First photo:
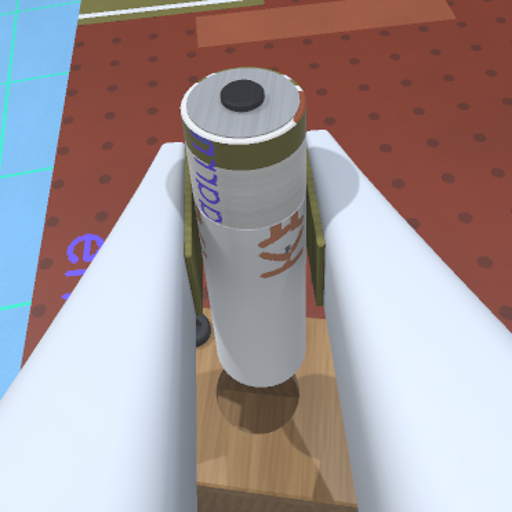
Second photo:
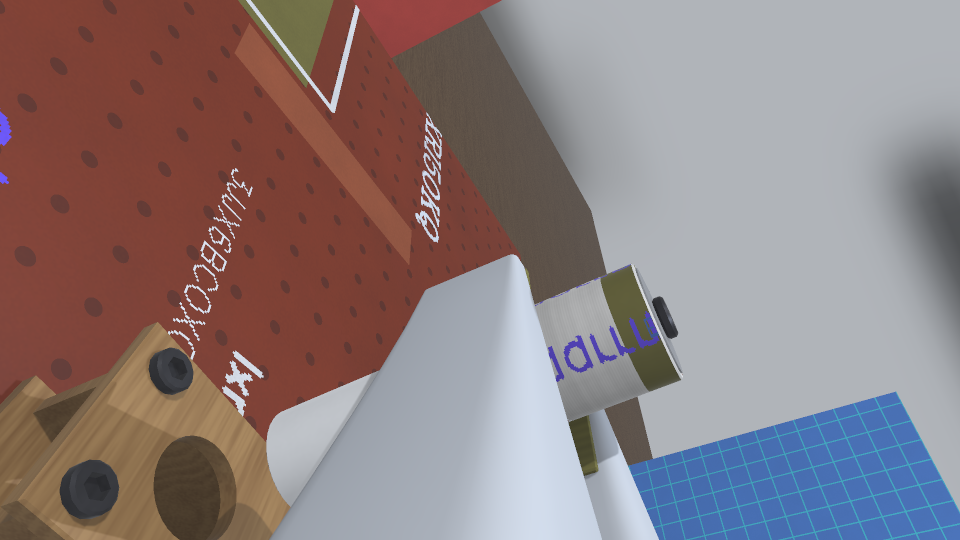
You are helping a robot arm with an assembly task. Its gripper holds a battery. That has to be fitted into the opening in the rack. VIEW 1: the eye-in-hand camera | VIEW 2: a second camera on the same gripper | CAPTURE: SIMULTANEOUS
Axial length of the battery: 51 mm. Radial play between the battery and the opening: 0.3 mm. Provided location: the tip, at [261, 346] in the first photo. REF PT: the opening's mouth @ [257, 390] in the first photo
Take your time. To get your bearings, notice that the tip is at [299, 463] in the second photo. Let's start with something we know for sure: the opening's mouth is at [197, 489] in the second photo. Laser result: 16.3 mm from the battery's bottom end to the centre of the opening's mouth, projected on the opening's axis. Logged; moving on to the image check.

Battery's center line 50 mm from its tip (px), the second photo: [659, 319]
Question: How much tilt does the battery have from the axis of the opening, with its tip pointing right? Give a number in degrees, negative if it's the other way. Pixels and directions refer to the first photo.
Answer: -1
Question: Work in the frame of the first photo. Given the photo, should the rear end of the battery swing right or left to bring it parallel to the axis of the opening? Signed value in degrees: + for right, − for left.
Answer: -1
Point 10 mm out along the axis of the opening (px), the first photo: [254, 364]
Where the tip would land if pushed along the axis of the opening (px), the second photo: [204, 494]
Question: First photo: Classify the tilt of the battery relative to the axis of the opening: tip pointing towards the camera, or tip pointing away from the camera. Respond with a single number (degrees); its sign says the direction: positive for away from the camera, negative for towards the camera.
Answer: -4
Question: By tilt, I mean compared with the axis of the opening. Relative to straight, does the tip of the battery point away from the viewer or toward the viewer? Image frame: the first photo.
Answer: toward
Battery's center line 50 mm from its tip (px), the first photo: [242, 100]
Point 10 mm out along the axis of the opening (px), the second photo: [255, 470]
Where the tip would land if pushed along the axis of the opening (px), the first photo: [265, 390]
